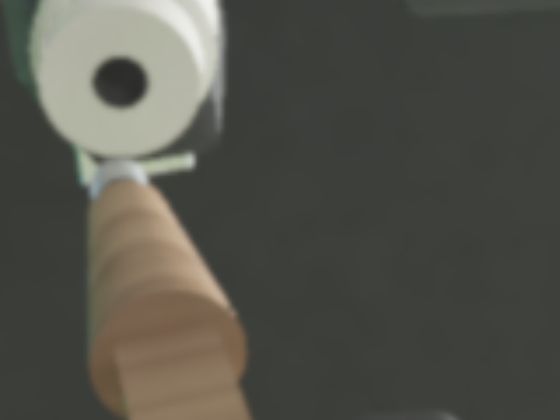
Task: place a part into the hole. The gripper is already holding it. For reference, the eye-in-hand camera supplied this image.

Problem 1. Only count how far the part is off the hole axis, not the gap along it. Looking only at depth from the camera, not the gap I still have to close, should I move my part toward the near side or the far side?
Toward the near side.

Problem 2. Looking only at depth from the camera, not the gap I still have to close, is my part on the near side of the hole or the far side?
It's on the far side.

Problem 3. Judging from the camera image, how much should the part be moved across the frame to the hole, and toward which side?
0.6 mm toward the left

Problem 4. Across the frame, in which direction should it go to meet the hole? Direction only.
left

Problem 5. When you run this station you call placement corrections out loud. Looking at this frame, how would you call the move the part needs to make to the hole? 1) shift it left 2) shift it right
1

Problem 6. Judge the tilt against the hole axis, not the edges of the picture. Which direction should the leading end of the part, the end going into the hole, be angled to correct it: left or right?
right
